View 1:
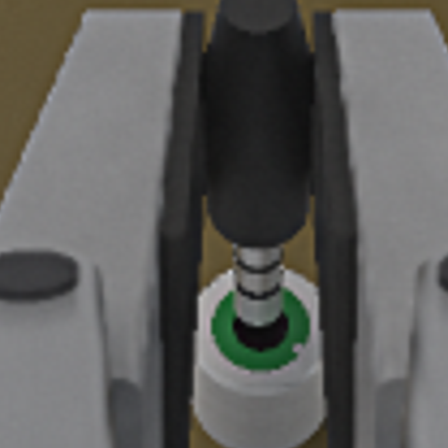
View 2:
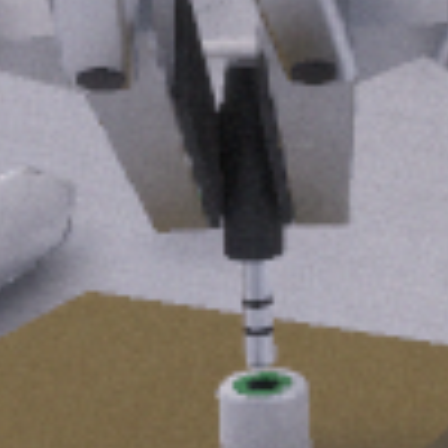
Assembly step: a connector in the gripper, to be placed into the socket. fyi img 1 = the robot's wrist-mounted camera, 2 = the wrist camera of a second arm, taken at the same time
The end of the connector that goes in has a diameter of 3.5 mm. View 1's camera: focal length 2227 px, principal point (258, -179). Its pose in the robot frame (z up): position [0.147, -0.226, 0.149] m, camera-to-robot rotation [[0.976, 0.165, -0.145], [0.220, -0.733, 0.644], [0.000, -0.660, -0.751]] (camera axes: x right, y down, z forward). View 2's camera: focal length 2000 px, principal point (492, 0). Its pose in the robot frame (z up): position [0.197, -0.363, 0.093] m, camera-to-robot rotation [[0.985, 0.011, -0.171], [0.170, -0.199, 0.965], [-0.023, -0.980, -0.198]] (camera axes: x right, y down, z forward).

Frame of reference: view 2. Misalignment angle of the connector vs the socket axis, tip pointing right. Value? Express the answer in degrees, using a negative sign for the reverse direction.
0
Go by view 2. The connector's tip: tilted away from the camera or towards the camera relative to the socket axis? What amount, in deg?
0°
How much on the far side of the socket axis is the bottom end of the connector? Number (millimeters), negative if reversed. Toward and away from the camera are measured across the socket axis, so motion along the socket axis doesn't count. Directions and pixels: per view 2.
0.2
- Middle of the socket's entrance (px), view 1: (260, 326)
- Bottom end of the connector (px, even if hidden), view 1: (258, 307)
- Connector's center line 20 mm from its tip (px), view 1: (258, 155)
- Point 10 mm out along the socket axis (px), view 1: (260, 255)
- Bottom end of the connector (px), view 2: (260, 364)
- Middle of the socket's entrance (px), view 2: (262, 384)
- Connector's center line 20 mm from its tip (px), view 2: (252, 203)
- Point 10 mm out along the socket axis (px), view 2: (258, 304)
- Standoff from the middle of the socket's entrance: 2.4 mm
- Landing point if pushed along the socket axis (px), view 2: (261, 383)
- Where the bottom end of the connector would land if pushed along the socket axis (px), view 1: (258, 323)
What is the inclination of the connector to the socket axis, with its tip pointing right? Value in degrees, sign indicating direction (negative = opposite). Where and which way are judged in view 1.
0
